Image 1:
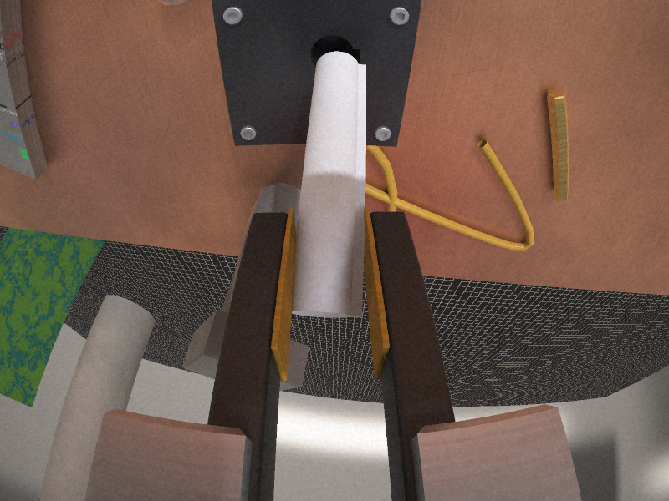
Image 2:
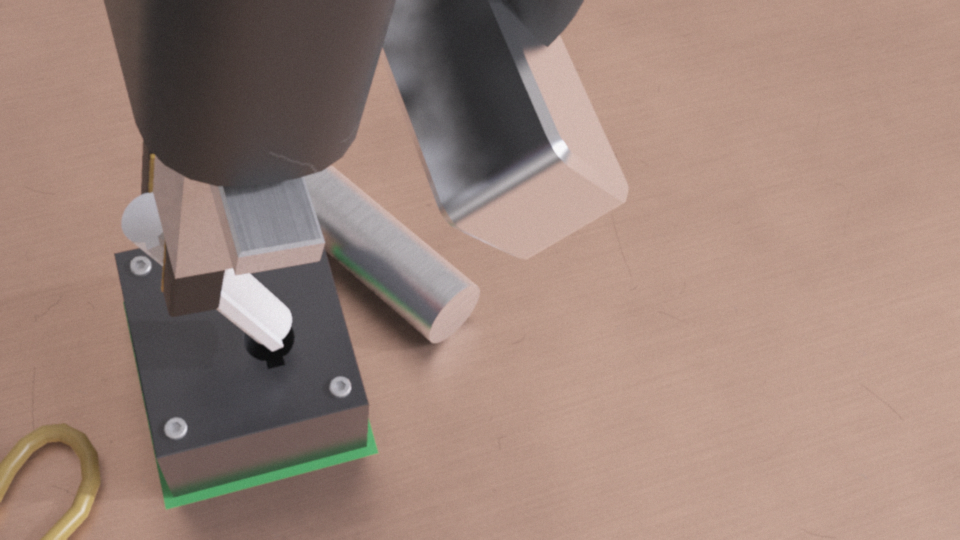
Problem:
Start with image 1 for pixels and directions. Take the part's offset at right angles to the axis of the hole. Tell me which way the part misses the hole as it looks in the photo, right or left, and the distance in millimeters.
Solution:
Right, 1.2 millimeters
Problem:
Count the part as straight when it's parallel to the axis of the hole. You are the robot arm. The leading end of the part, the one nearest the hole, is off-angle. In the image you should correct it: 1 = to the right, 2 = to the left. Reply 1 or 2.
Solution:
2
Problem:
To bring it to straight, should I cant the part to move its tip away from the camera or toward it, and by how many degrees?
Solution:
Tip away from the camera, 20°
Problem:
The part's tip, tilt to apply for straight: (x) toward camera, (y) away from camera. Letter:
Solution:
y
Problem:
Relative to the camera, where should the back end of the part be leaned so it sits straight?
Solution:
Toward the camera
